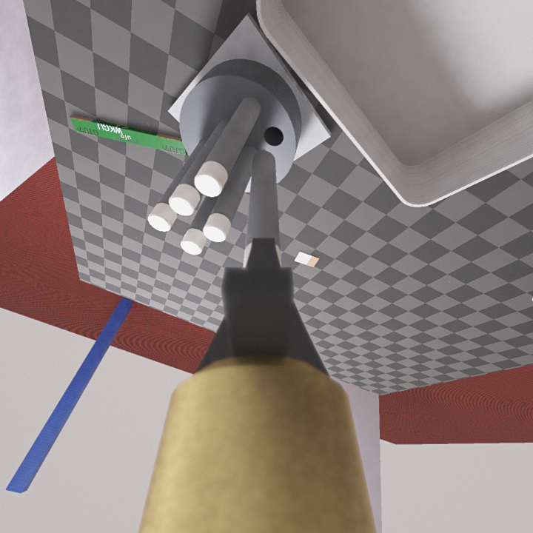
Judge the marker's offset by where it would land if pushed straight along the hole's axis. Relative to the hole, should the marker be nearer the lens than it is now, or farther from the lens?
Farther

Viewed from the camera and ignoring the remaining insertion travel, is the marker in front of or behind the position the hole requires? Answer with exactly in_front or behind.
in_front

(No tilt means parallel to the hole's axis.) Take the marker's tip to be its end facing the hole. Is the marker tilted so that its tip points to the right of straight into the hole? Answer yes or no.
no

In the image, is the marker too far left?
Yes

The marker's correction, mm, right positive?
3.2 mm

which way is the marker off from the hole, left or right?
left

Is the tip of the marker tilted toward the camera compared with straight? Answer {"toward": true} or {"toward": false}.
{"toward": false}
